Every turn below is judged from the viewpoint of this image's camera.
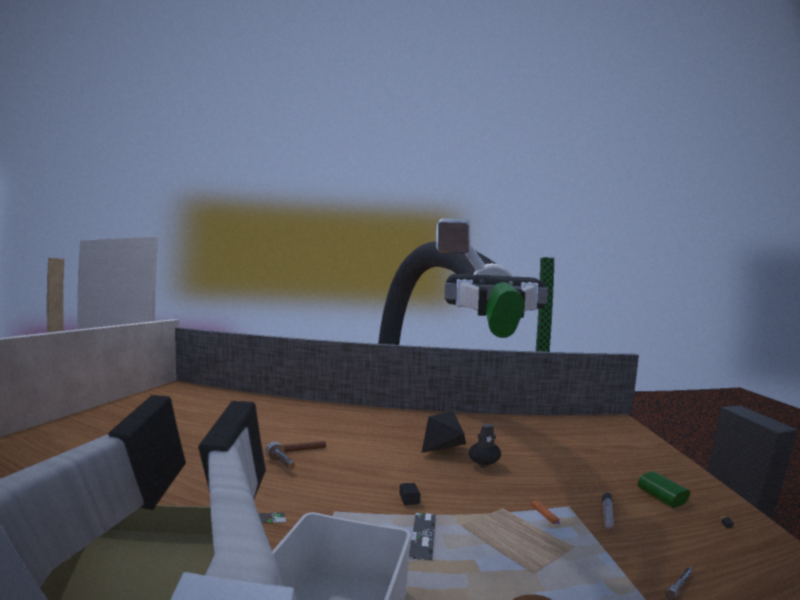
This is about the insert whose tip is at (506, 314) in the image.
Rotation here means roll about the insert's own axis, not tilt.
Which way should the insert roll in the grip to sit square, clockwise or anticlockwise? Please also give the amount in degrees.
18° anticlockwise
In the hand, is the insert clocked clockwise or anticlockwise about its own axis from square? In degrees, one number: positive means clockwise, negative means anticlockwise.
18
